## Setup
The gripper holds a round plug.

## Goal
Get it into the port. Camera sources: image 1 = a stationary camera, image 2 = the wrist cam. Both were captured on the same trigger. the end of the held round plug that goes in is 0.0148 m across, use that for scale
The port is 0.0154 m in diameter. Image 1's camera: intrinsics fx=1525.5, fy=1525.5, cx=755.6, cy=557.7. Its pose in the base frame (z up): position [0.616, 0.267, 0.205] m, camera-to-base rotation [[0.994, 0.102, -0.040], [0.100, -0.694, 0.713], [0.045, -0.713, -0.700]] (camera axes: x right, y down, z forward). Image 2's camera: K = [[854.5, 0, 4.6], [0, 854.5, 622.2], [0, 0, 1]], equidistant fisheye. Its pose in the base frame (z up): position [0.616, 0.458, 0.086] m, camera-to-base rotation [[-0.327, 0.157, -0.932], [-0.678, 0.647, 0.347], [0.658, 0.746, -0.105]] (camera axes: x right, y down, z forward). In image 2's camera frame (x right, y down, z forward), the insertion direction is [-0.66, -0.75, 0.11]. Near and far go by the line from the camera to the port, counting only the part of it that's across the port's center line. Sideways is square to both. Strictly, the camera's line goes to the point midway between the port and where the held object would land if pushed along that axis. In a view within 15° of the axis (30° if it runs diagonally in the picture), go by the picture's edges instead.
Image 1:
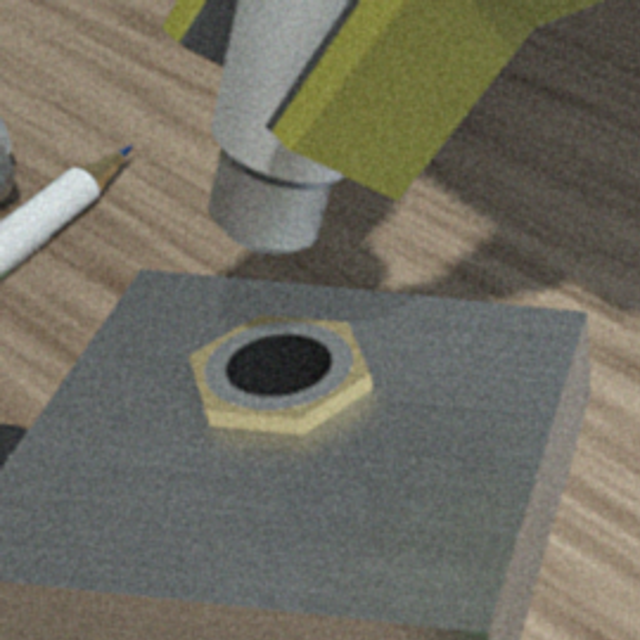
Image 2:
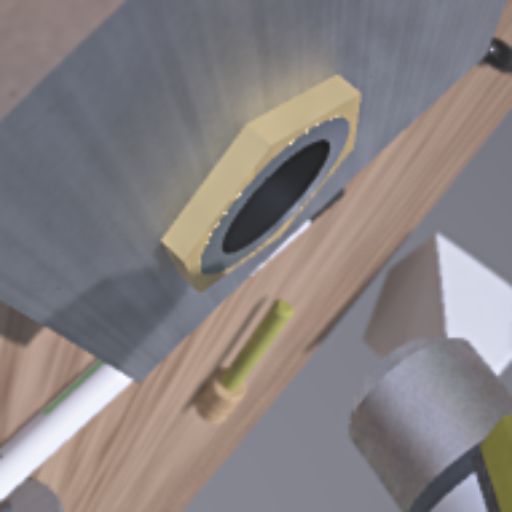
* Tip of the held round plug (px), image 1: [260, 232]
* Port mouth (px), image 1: [279, 364]
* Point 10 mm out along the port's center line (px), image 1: [267, 308]
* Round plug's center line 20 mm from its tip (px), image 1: [292, 105]
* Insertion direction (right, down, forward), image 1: [-0.05, 0.71, 0.70]
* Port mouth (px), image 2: [276, 197]
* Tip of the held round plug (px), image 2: [397, 375]
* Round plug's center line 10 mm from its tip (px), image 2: [461, 458]
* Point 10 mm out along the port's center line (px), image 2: [352, 269]
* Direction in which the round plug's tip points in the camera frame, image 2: [-0.41, -0.83, 0.37]
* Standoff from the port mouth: 19.9 mm
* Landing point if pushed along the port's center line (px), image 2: [248, 226]
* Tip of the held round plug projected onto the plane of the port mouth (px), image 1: [284, 348]
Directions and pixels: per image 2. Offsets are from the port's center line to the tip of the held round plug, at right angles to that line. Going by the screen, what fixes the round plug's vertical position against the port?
Bring it higher
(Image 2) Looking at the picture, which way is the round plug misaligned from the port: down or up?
Down
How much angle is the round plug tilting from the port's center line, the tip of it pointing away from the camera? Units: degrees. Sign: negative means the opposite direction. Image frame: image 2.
21
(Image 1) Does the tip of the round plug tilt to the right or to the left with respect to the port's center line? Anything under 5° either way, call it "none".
Left
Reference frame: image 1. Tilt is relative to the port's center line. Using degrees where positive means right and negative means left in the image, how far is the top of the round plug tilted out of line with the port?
22°
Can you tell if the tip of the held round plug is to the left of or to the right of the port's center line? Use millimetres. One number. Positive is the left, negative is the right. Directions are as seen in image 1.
-1.2
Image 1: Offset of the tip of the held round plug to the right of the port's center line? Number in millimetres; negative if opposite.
1.2
